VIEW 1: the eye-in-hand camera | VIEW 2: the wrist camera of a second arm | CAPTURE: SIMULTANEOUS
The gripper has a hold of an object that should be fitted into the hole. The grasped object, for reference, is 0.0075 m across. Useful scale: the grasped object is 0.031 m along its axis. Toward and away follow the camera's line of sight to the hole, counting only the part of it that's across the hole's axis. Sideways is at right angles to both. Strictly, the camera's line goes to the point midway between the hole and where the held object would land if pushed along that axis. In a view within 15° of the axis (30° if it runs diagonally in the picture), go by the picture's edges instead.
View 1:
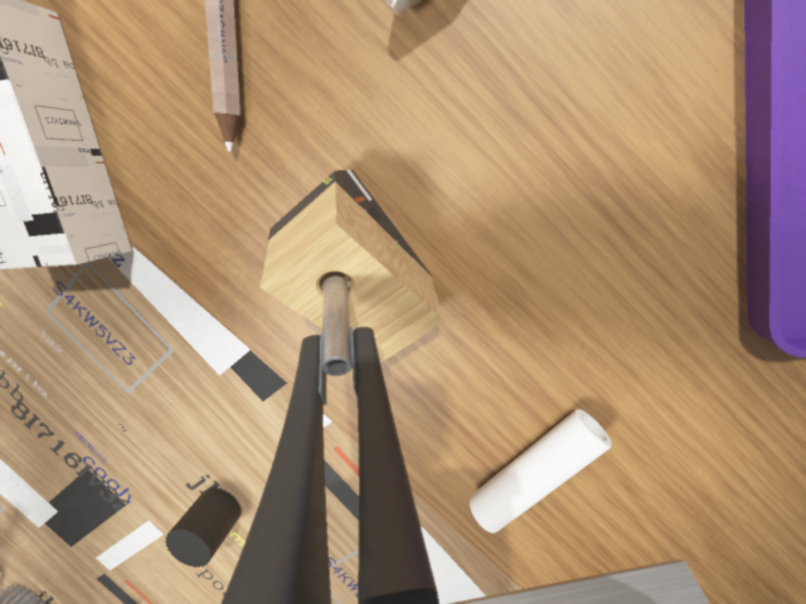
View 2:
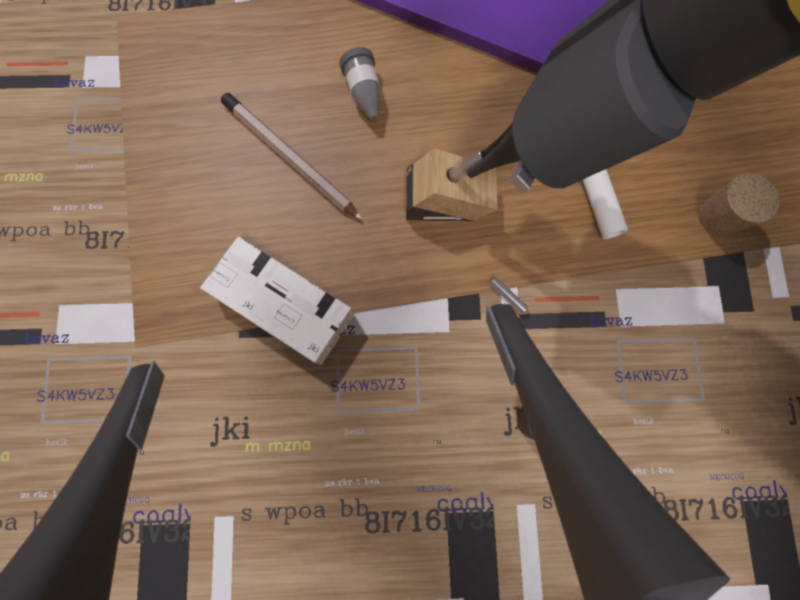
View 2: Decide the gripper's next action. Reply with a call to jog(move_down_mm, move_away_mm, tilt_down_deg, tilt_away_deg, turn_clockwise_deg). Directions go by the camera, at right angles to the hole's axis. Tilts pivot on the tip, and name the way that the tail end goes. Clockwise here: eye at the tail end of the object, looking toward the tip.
jog(0.1, 0.0, 0, 0, 0)
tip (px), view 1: [335, 286]
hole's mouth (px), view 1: [335, 286]
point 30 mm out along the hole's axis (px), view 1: [337, 363]
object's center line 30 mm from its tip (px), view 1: [336, 363]
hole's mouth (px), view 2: [453, 175]
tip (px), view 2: [453, 174]
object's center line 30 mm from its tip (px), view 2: [483, 155]
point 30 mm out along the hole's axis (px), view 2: [483, 155]
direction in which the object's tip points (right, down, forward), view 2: [-0.50, 0.16, 0.85]
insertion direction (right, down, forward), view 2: [-0.50, 0.16, 0.85]
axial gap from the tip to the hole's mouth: 0 mm
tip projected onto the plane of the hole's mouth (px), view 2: [453, 175]
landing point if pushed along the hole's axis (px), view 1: [335, 285]
